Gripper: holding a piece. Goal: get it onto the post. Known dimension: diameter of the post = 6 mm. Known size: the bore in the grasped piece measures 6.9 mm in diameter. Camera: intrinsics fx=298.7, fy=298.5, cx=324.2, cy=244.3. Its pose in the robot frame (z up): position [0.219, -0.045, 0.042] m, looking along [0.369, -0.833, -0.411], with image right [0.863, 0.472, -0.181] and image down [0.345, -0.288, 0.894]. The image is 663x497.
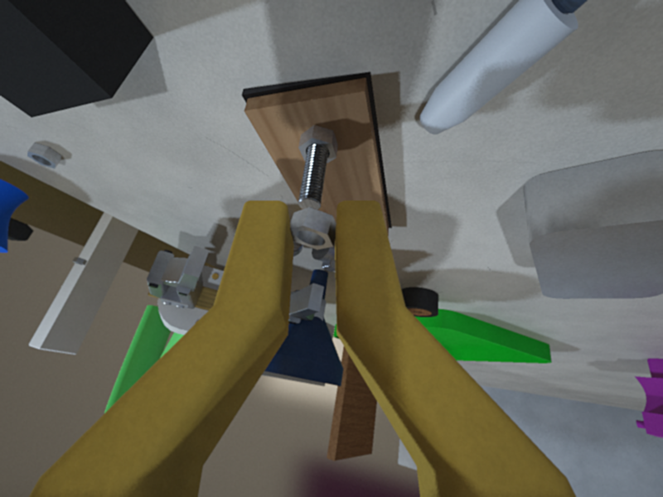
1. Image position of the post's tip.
(309, 205)
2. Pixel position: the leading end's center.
(316, 219)
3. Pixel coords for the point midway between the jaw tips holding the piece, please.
(313, 228)
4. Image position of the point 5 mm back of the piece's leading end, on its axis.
(310, 238)
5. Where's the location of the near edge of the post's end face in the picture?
(310, 199)
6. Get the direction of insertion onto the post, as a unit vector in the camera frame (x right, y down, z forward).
[0.11, -0.89, 0.43]
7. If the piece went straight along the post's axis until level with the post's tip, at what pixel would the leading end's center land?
(319, 198)
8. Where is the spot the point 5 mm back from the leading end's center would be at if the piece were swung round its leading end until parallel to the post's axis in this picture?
(314, 238)
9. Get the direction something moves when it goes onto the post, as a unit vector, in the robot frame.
[-0.05, -0.05, -1.00]
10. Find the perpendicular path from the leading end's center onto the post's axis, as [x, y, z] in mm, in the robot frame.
[-0.6, -4.6, 0.3]
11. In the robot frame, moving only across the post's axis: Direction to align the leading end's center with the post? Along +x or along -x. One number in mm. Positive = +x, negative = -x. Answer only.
-0.6
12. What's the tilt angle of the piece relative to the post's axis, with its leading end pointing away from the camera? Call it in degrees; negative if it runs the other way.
-1
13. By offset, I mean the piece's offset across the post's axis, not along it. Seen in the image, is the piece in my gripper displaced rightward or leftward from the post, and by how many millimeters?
Rightward, 2.3 mm
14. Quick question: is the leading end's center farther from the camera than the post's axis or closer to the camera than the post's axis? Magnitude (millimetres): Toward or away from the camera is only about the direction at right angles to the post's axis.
4.0 mm closer
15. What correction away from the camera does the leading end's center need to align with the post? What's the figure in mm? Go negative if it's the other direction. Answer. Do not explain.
4.0
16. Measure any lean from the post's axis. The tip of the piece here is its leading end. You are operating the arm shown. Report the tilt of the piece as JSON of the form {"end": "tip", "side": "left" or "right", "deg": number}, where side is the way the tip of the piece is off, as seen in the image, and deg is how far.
{"end": "tip", "side": "right", "deg": 9}
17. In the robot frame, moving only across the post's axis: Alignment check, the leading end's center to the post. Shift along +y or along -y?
-y
